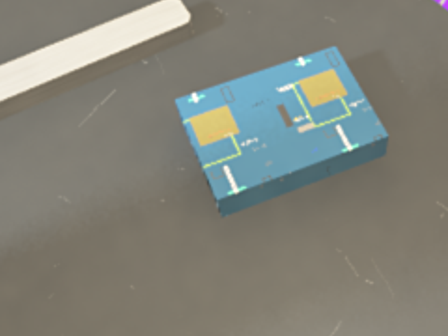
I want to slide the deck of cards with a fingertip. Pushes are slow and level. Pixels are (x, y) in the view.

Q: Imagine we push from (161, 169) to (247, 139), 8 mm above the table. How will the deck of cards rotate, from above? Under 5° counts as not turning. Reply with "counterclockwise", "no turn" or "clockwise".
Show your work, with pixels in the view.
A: In the view, it goes mostly right.
The center of mass is at (281, 127).
The push's line passes through the center of mass.
Pushing right, through the center of mass, slides it with almost no turn.
Answer: no turn
